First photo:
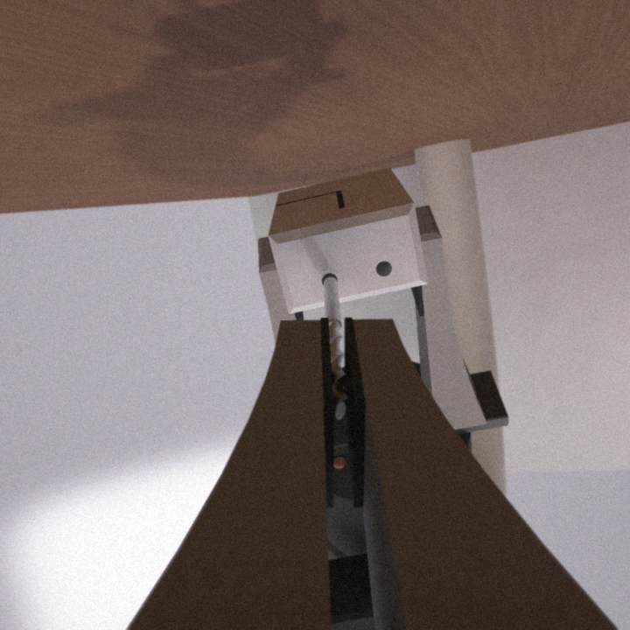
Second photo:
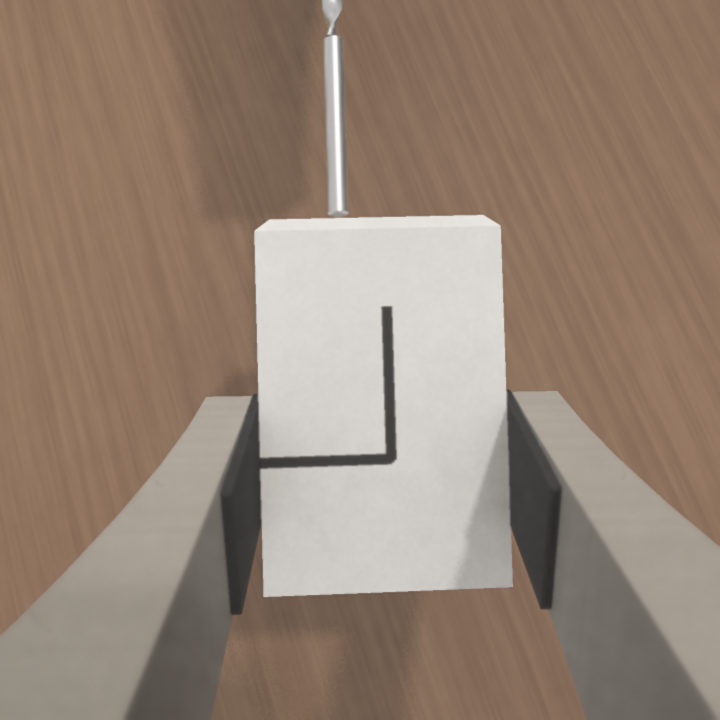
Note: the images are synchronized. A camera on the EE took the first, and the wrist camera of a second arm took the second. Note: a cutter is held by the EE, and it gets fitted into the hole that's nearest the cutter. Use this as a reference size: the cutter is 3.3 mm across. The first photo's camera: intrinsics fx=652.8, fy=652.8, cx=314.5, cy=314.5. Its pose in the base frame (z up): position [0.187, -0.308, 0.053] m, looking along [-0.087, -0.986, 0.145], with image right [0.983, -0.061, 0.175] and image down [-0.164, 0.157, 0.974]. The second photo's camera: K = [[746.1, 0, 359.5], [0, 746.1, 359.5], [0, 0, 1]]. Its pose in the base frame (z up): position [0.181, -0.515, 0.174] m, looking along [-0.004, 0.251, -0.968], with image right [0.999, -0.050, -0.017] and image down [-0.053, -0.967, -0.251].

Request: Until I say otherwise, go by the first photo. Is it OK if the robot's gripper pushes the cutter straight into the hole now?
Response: Yes. It's lined up and straight, so guide it straight in.
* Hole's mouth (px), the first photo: [329, 280]
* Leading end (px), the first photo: [330, 283]
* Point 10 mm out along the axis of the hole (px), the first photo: [330, 294]
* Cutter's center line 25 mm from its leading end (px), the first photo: [333, 322]
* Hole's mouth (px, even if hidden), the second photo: [337, 225]
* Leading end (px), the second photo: [338, 215]
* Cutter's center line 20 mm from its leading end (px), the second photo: [334, 86]
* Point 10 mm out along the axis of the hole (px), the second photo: [335, 160]
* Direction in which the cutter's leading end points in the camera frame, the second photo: [0.03, 1.00, -0.02]
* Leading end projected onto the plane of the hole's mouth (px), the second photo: [338, 224]
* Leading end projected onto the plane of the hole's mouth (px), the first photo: [330, 280]
